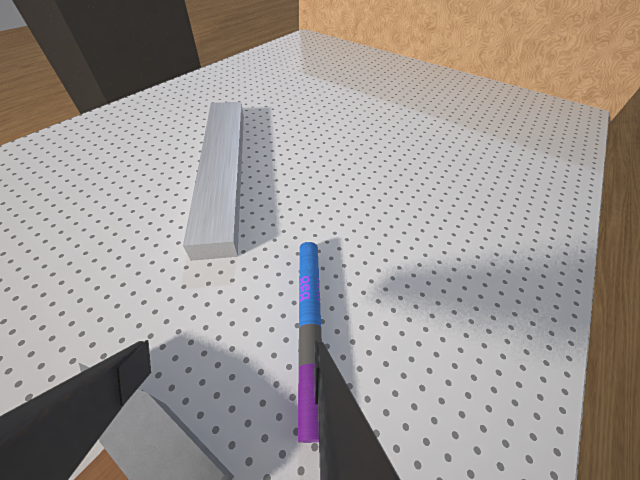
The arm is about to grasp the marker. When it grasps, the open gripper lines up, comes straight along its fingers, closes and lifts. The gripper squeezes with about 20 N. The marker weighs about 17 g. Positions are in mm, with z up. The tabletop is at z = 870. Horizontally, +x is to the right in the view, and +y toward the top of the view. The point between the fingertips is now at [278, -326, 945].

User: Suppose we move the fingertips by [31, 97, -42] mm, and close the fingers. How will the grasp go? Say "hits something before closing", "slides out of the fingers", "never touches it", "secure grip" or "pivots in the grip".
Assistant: never touches it

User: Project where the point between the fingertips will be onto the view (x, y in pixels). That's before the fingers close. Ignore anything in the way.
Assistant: [307, 245]

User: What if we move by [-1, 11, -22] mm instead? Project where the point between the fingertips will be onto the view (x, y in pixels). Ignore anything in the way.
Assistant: [243, 348]

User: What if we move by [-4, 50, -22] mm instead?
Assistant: [248, 285]
